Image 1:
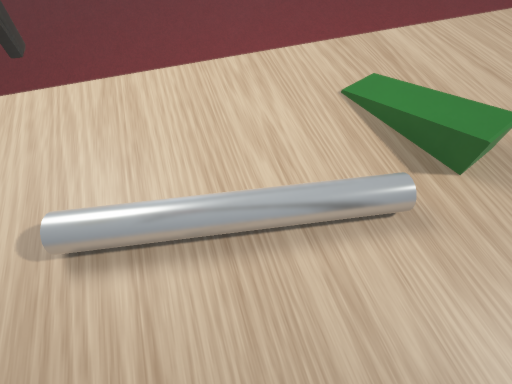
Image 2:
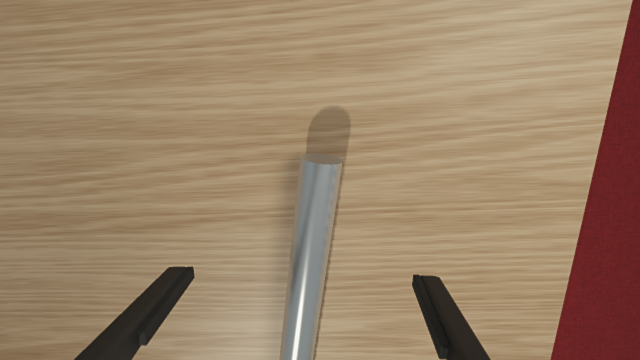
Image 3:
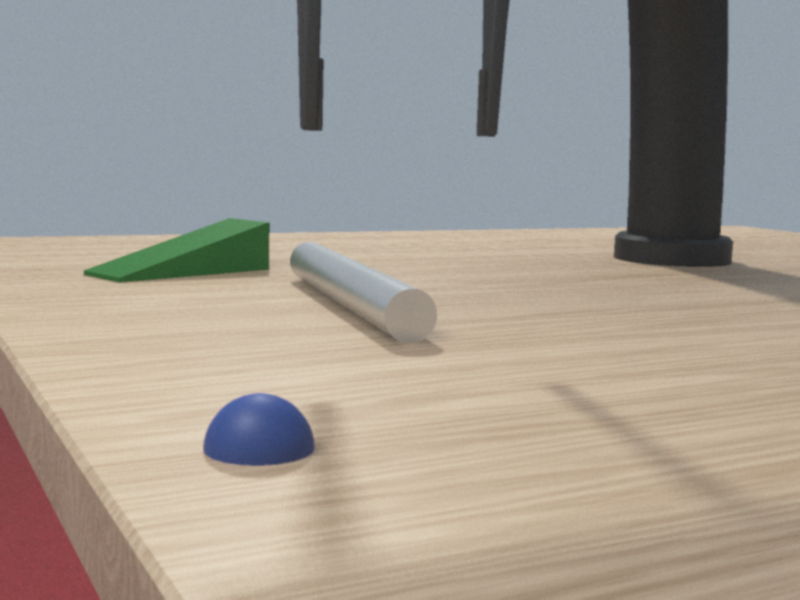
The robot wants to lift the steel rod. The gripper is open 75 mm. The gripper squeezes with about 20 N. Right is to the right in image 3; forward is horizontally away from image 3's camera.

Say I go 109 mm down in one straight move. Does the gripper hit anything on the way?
Yes.
